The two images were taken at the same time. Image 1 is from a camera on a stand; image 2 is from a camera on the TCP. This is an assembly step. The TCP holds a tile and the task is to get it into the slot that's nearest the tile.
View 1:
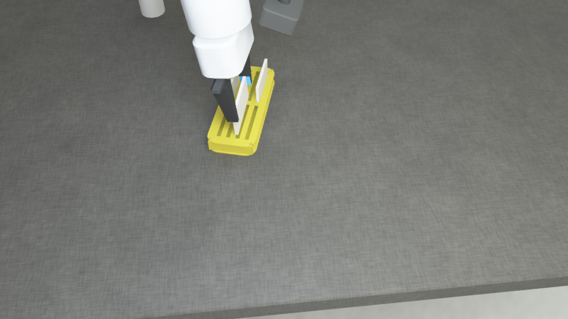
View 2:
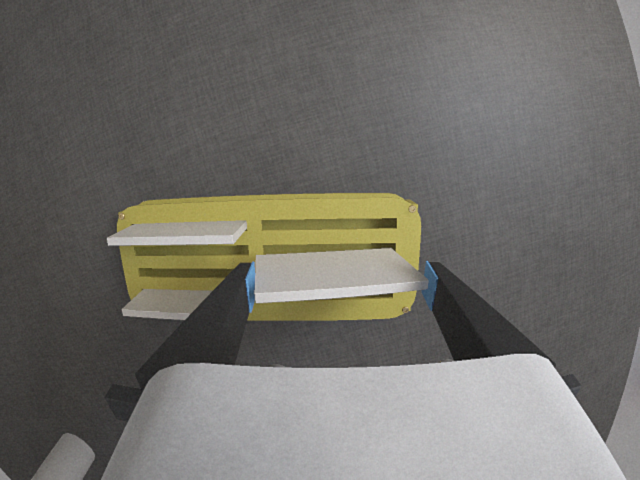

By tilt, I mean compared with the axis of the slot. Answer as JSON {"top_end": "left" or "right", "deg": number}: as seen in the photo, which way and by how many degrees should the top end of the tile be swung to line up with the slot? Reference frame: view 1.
{"top_end": "right", "deg": 3}
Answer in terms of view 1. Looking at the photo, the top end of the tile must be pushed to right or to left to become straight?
right
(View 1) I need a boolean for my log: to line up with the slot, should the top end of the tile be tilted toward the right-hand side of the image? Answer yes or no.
yes
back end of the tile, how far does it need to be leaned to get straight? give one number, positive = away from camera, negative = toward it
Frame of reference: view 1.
+9°
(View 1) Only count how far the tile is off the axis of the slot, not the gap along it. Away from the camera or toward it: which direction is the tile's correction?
Toward the camera.
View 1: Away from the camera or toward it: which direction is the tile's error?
Away from the camera.
